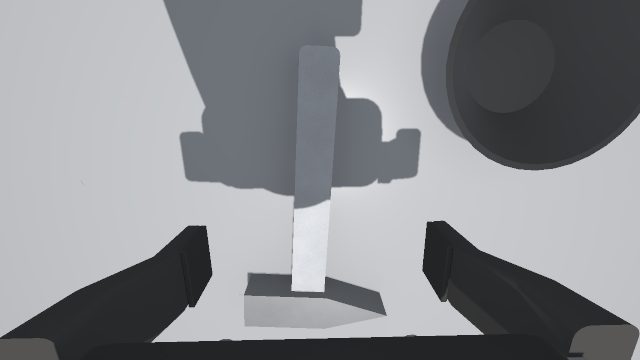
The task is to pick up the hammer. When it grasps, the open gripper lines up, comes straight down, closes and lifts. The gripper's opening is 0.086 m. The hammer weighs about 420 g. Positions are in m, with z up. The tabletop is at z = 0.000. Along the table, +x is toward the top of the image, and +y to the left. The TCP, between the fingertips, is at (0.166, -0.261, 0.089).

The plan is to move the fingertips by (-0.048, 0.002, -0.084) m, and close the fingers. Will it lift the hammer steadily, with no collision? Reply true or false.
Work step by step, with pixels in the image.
Open fingertips: (253, 250) and (374, 248)
Their height above the table: 0.005 m
Way in: clear.
The fingers overlap it by 0.014 m from their tips.
Width at the pads: 0.024 m
Once gripped, the pads press on it head-on.
Weight: about 420 g
Center of mass: (303, 290), 0.029 m horizontally from the middle of where it's gripped
The pads can hold that.
Answer: true
